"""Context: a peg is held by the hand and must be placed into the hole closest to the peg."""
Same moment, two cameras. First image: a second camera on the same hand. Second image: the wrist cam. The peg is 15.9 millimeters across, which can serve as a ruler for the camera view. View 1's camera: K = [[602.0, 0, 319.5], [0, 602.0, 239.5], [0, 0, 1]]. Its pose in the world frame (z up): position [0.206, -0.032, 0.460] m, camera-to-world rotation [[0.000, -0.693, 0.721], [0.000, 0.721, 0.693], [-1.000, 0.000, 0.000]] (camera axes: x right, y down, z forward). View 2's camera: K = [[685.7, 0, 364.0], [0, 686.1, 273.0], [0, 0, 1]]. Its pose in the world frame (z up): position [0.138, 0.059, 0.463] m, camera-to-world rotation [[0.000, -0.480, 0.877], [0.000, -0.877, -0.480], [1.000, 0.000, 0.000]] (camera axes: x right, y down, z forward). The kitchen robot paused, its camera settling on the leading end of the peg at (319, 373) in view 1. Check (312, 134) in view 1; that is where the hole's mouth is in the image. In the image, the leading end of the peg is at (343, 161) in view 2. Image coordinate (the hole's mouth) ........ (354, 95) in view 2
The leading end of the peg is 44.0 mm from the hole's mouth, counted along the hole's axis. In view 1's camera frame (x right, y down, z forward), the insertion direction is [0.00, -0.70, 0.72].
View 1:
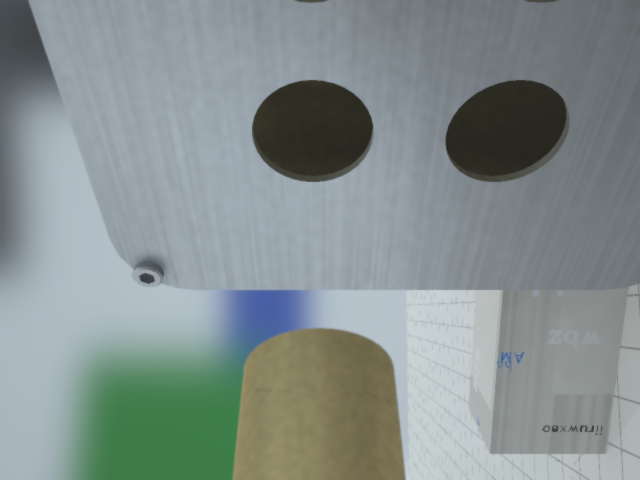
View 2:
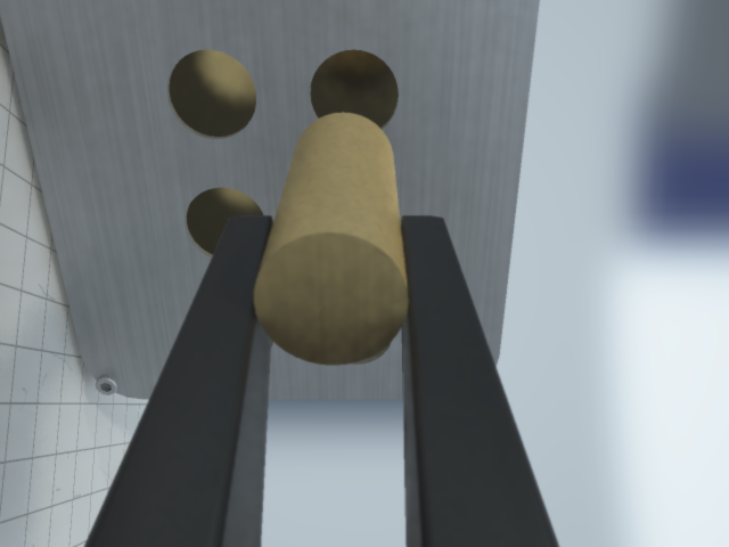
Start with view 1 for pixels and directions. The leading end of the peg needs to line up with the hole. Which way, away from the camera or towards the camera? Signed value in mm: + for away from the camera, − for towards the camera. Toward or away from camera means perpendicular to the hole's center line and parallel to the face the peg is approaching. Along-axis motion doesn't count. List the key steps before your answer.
View 1: tip at (319, 373), hole at (312, 134)
View 2: tip at (343, 161), hole at (354, 95)
Let g be the gap along the axis, d the offset away from view 1's camera, and s the offset to the right in view 1
s ≈ 1.0 mm
In view 1 it looks 25.0 mm out along the axis: 0.56 g + 0.83 d - 0.01 s = 25.0
In view 2 it looks 10.3 mm out along the axis: 0.24 g - 0.97 d + 0.05 s = 10.3
Solving: g = 44.1 mm, d = 0.4 mm
So: -0.4
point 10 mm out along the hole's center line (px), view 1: (312, 173)
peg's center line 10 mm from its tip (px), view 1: (319, 464)
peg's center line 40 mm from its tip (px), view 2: (332, 284)
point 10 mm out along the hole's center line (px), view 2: (353, 107)
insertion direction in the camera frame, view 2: [0.00, -0.47, 0.88]
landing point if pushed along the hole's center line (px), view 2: (349, 94)
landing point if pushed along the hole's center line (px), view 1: (319, 136)
